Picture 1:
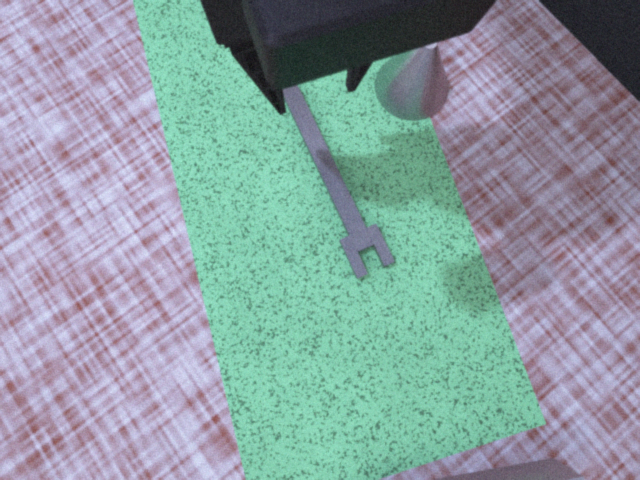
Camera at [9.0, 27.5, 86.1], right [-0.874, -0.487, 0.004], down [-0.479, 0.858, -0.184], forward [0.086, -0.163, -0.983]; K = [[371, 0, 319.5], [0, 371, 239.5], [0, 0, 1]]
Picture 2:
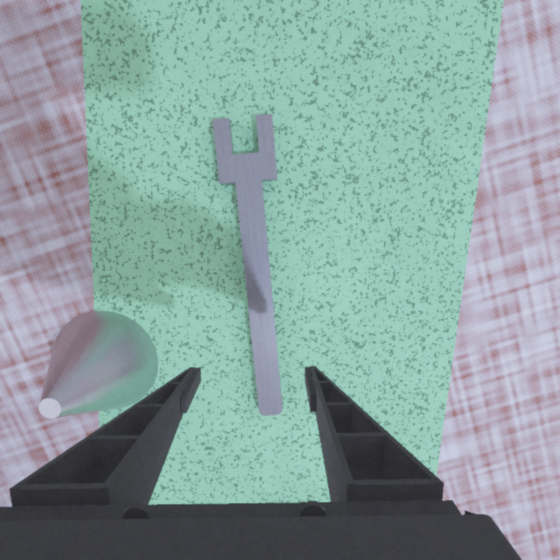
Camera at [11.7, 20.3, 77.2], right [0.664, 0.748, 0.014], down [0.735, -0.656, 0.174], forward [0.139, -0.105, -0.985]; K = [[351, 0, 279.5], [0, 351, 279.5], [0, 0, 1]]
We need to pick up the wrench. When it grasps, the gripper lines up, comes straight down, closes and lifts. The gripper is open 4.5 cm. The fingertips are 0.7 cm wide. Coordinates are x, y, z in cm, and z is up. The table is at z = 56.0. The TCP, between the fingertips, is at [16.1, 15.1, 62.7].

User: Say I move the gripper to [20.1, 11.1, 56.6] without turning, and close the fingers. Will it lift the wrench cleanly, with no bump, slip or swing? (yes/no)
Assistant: no

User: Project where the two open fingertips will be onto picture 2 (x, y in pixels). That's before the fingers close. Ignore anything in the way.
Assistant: [218, 415] and [289, 414]

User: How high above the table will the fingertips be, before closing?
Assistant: 0.6 cm

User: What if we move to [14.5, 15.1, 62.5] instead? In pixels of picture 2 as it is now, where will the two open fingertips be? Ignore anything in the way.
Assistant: [177, 345] and [280, 344]

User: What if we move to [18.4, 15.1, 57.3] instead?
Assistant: [246, 362] and [322, 361]

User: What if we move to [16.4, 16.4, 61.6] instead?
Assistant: [231, 350] and [328, 350]

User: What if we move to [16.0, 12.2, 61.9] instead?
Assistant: [159, 403] and [255, 402]

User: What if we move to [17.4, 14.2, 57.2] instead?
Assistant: [224, 357] and [299, 357]

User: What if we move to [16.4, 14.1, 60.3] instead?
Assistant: [202, 369] and [290, 368]

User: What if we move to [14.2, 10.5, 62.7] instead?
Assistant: [96, 409] and [198, 408]

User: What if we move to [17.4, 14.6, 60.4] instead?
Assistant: [221, 378] and [310, 377]
